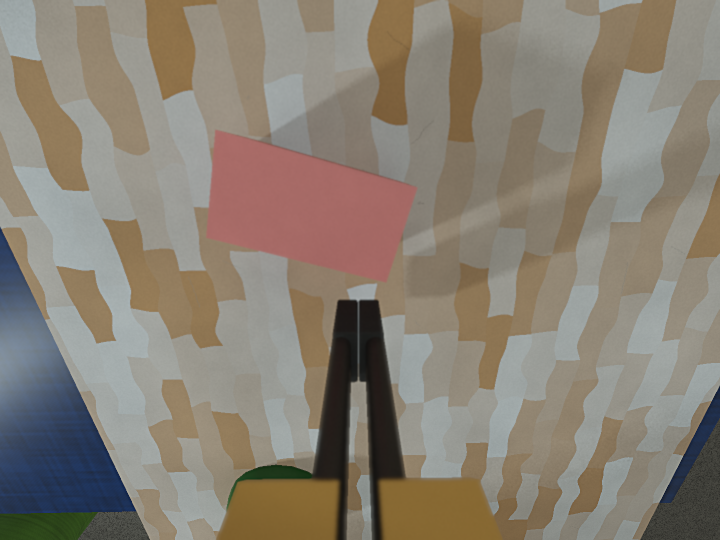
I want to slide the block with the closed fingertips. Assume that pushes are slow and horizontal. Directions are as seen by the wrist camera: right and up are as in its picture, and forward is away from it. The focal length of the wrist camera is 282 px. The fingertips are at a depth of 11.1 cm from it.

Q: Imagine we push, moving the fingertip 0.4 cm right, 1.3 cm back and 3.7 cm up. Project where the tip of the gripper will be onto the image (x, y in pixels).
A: (370, 222)

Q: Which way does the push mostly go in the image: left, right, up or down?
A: up

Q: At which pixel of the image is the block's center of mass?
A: (316, 205)

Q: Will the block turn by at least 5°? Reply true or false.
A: true

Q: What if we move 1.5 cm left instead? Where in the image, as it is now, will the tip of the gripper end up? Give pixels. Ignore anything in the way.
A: (320, 321)

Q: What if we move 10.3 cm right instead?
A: (618, 321)

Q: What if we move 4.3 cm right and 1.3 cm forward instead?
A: (454, 315)

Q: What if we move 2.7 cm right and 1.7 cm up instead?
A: (426, 279)
